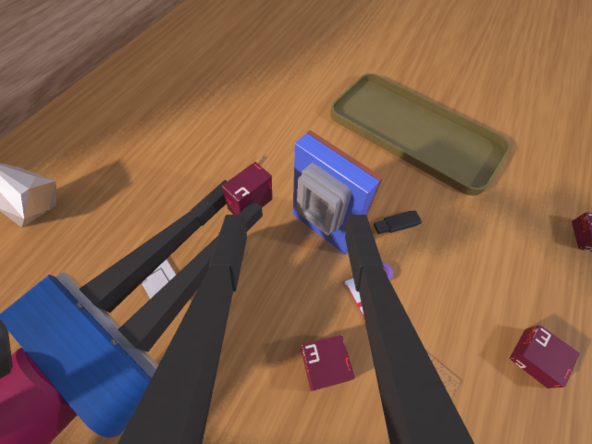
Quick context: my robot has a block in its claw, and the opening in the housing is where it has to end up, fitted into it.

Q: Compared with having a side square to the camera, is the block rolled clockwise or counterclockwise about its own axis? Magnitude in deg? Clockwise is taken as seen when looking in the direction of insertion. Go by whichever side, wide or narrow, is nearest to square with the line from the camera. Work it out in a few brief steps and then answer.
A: Across its leading end, its midline runs from (257, 174) to (272, 187)
Square to the camera, that would run from (257, 172) to (271, 189)
So it's rolled about 29° counterclockwise
Final answer: Counterclockwise, 29°
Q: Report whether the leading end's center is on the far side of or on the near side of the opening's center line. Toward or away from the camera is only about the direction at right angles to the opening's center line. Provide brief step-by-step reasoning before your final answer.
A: Leading end at (264, 181), opening at (314, 208)
Gap along the axis ≈ 10.0 mm
Pushed straight in, it lands at (273, 173)
Its miss has a component of 7.3 px to the far side
Scale that way ≈ 0.54 px/mm
Offset = 7.3 / 0.54 = 13.5 mm
Final answer: Far side
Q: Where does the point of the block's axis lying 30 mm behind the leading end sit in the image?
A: (236, 202)
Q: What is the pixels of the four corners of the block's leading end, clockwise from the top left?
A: (256, 162), (271, 175), (272, 198), (258, 185)
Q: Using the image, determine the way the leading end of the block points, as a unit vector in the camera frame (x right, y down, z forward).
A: [0.70, -0.60, 0.38]
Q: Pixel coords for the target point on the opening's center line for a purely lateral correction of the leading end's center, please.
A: (306, 216)
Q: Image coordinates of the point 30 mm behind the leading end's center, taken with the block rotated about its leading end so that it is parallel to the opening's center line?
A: (237, 204)
